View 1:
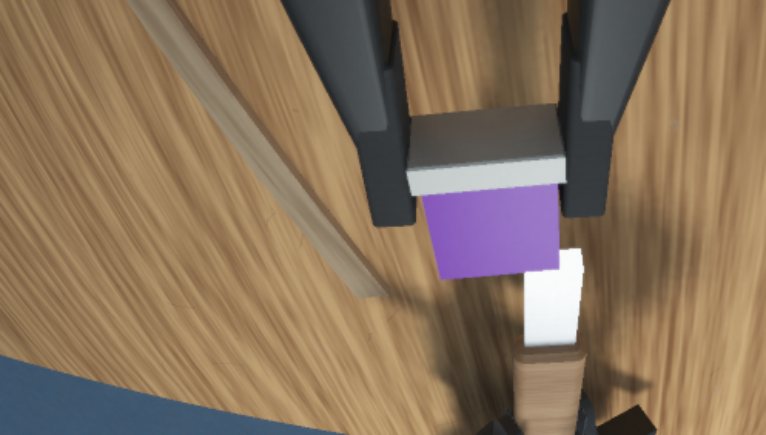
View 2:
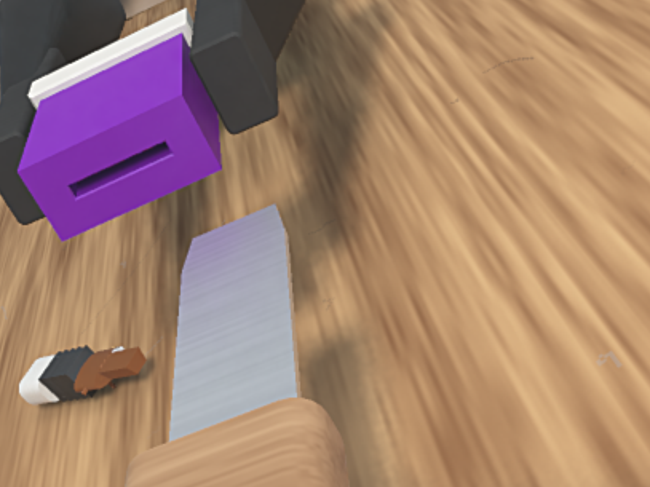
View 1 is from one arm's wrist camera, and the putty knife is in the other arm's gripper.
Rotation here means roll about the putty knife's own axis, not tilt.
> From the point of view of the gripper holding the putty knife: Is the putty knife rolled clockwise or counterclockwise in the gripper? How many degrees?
counterclockwise, 26°
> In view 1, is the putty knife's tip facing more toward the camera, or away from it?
toward
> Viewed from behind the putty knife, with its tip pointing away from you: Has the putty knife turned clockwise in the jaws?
no
